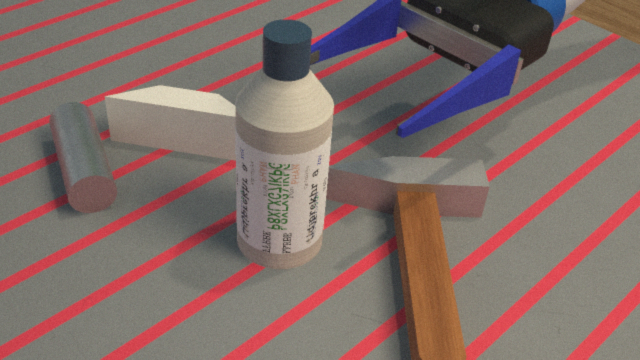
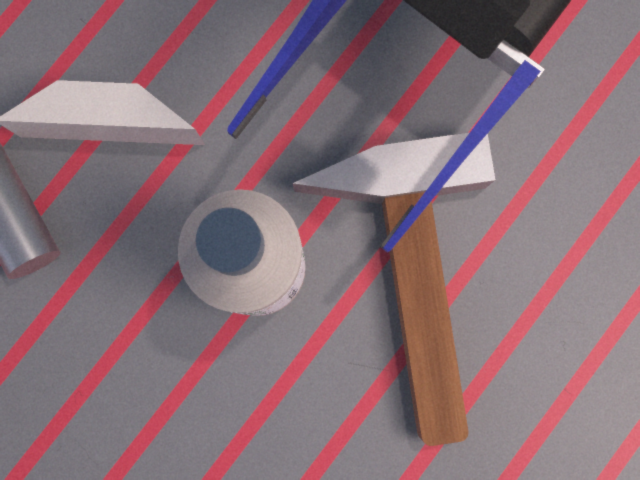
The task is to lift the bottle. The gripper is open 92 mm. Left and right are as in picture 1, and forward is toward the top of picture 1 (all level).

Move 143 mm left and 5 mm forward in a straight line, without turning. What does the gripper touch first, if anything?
The bottle
